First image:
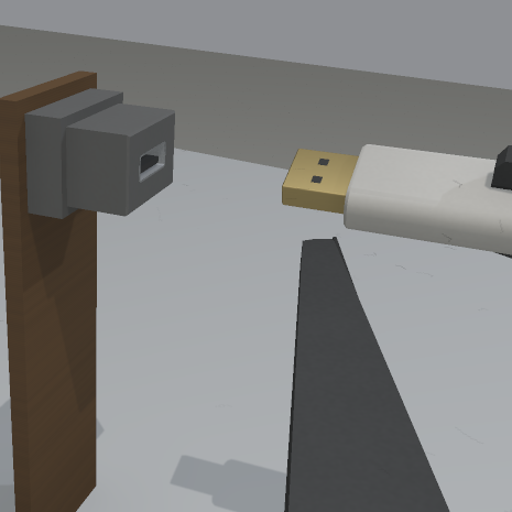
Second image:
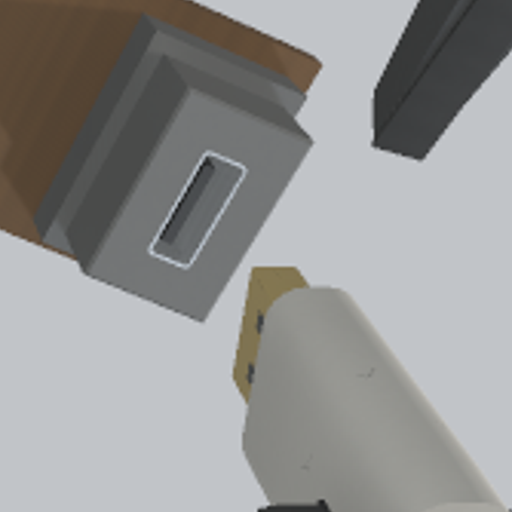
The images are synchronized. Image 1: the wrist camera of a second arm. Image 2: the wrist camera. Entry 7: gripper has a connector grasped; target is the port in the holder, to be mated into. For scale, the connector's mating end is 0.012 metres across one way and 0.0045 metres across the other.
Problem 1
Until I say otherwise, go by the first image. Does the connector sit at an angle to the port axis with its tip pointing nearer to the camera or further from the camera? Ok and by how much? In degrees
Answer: 0°

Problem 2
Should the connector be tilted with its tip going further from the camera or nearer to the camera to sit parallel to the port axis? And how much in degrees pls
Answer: 0°

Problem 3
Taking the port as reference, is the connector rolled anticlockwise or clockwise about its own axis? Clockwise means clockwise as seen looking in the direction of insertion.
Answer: anticlockwise

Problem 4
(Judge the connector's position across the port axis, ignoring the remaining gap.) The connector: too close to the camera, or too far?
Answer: Too far

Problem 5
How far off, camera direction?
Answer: 0.7 mm too far from the camera.

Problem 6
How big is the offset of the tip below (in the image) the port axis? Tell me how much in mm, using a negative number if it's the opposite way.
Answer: -1.1

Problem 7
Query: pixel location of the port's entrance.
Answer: (152, 161)

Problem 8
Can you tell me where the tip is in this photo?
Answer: (290, 176)

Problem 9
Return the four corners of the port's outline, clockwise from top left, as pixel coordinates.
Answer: (140, 157), (164, 142), (164, 165), (139, 181)

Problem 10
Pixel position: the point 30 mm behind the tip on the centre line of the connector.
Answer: (456, 199)

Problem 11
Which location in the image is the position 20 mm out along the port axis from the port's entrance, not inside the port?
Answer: (249, 175)

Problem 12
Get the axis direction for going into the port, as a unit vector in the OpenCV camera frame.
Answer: [-0.92, -0.18, 0.34]

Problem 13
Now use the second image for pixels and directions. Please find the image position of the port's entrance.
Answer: (197, 210)

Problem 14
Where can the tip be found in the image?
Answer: (263, 323)

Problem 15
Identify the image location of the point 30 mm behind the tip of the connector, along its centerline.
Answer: (357, 475)

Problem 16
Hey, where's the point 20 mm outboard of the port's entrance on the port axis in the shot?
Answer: (242, 281)

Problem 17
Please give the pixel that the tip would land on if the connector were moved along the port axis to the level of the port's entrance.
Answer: (198, 221)

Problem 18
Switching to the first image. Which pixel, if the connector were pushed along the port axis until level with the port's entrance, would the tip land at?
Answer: (154, 156)

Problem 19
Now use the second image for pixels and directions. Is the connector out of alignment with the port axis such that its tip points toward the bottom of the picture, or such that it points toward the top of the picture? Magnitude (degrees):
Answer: 0°
